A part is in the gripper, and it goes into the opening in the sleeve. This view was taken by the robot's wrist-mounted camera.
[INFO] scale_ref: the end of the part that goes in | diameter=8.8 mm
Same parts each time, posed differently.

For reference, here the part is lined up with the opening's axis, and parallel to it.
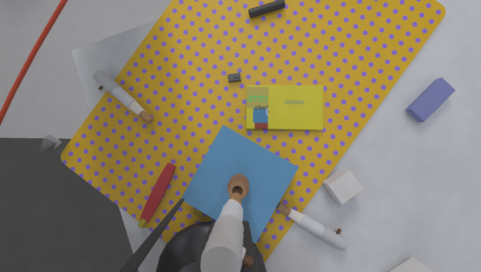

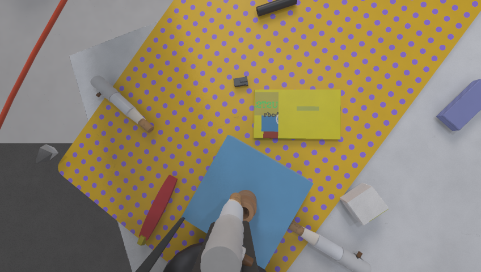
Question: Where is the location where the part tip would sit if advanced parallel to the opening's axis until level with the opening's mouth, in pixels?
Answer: (235, 198)

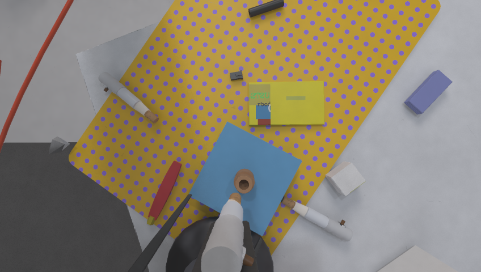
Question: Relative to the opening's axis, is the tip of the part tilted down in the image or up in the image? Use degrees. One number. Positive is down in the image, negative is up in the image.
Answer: 0
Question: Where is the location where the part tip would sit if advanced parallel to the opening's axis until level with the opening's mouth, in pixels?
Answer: (237, 189)

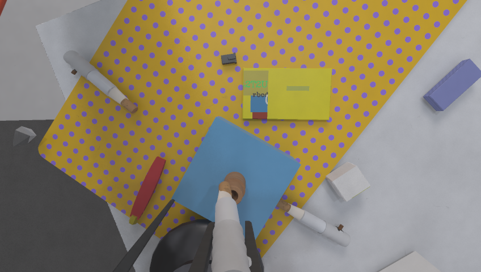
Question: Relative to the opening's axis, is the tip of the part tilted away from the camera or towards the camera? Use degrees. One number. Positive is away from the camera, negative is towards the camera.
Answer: -2
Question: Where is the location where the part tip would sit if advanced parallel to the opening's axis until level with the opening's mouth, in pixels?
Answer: (225, 185)

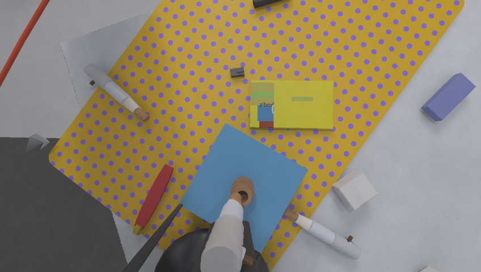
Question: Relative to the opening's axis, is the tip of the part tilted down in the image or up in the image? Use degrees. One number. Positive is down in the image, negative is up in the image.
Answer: 0
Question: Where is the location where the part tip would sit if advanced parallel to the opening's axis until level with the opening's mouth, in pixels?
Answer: (236, 196)

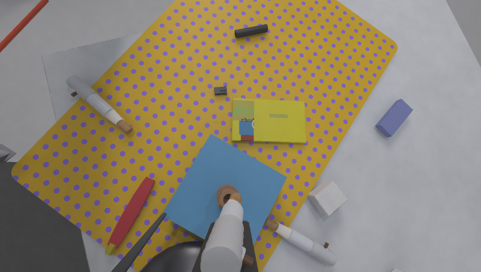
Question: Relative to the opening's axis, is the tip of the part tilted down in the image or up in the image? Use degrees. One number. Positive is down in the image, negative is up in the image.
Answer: -8
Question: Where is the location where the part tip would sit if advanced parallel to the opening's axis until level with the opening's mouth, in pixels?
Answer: (234, 196)
